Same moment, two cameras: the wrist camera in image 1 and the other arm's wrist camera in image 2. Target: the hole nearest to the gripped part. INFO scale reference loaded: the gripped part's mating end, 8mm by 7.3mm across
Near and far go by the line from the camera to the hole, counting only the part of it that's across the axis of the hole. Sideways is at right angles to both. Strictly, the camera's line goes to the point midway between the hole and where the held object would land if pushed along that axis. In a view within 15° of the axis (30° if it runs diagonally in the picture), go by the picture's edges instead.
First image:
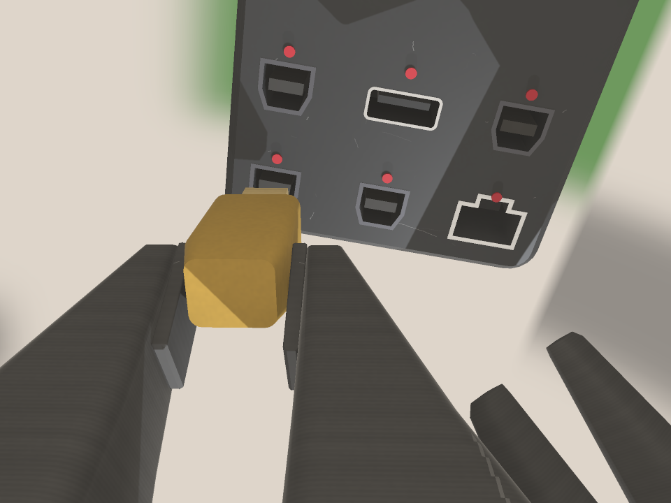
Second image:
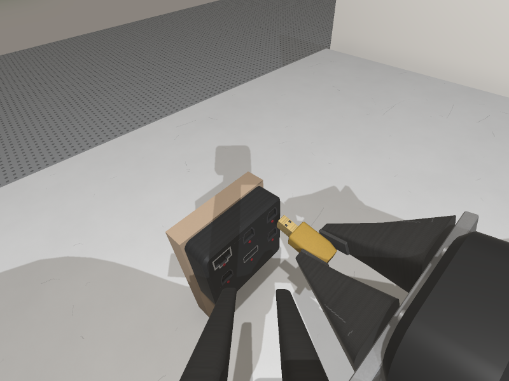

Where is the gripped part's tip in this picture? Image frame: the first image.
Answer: x=267, y=205
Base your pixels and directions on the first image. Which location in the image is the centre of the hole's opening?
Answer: x=273, y=188
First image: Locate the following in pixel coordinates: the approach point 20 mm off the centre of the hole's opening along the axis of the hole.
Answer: x=255, y=240
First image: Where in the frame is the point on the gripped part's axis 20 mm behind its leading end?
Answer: x=251, y=245
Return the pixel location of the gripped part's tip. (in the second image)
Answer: x=280, y=220
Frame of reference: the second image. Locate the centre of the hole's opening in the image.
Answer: x=272, y=214
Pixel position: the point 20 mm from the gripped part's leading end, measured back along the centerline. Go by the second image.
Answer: x=305, y=240
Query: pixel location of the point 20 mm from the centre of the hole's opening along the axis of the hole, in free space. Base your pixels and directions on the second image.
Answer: x=297, y=230
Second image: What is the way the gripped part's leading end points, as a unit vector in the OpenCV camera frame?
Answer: [-0.71, -0.58, 0.40]
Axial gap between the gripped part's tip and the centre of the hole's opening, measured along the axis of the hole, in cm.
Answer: 0.73 cm
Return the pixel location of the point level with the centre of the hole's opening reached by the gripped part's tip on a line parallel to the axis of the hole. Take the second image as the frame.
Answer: x=272, y=214
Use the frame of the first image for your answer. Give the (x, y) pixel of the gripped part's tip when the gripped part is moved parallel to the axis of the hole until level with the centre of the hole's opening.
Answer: x=273, y=188
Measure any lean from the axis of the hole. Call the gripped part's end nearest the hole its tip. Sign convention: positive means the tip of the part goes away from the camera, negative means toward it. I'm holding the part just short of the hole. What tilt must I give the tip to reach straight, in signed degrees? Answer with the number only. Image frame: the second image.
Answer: 8
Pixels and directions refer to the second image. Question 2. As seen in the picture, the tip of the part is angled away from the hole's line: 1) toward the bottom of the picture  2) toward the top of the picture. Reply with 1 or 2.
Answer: 2
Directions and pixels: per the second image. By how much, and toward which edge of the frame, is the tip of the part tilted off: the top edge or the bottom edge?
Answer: 6° toward the top edge
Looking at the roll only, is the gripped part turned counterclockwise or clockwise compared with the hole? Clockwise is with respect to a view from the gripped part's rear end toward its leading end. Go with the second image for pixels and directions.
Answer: counterclockwise
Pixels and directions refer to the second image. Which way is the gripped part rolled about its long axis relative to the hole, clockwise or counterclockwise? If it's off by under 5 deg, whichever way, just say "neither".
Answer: counterclockwise
